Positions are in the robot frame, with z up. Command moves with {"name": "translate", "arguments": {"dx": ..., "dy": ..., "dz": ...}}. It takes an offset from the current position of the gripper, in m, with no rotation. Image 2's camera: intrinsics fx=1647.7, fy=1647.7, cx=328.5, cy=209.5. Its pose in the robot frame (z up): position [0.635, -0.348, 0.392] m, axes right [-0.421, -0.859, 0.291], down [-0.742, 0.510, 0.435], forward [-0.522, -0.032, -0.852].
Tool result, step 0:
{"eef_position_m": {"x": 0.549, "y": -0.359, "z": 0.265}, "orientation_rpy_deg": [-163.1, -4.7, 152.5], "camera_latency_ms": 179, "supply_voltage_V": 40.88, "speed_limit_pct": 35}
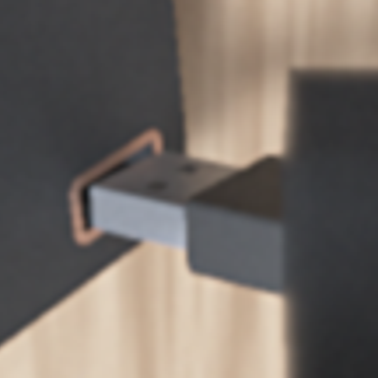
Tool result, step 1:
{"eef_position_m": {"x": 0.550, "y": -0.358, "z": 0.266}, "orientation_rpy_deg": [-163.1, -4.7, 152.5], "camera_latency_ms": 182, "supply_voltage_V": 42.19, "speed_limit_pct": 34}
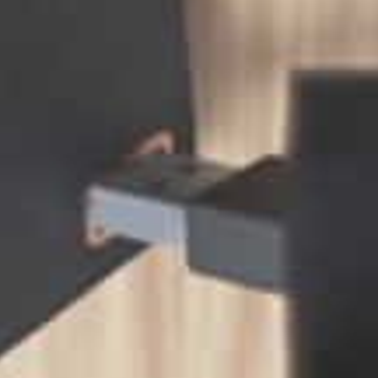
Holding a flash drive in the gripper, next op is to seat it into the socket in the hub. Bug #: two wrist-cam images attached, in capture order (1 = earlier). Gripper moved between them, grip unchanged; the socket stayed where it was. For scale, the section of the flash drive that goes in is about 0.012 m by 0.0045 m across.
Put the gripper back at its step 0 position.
{"name": "translate", "arguments": {"dx": -0.001, "dy": -0.001, "dz": -0.001}}
